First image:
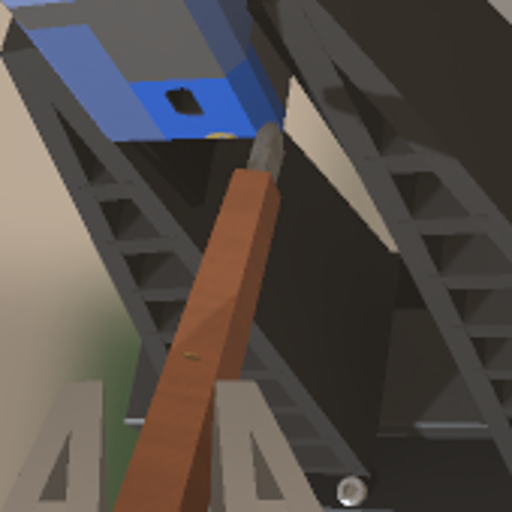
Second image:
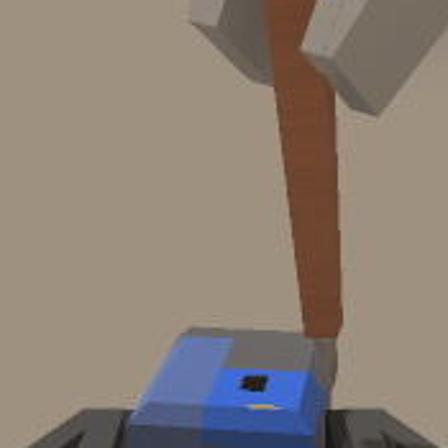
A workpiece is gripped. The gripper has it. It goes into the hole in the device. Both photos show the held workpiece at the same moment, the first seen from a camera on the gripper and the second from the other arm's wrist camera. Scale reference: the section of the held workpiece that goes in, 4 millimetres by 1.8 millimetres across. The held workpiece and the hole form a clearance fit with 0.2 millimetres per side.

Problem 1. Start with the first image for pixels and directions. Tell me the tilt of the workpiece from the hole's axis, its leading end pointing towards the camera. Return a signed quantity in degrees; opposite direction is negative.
0

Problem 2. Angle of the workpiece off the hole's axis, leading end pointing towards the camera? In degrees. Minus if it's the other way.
0

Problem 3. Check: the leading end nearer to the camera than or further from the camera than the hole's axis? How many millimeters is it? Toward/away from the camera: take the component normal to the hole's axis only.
nearer, 0.4 mm

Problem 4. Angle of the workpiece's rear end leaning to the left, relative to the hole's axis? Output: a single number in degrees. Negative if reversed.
6

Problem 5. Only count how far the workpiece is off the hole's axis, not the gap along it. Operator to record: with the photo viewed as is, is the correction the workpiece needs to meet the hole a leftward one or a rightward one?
Leftward

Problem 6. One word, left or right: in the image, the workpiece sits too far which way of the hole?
right

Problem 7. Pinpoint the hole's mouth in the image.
[184, 102]

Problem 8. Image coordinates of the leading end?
[274, 129]

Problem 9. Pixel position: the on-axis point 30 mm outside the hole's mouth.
[122, 417]

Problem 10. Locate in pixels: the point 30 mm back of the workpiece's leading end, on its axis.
[183, 441]

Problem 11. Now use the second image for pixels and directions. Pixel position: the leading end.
[328, 385]

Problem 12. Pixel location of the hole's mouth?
[254, 382]

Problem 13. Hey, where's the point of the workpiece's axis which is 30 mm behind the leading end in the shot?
[305, 81]

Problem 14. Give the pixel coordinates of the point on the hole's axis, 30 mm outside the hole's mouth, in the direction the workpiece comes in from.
[254, 90]

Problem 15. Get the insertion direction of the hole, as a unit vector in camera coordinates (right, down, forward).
[0.01, 0.95, 0.33]

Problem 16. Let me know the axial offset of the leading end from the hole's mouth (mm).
1.3 mm

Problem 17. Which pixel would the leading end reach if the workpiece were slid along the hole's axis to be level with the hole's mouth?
[328, 398]

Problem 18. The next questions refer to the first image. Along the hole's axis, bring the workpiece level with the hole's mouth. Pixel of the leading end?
[276, 117]

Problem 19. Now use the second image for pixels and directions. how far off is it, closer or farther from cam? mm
closer, 3.7 mm

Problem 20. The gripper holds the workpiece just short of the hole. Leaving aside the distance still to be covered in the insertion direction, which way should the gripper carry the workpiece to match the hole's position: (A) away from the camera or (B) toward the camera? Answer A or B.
A
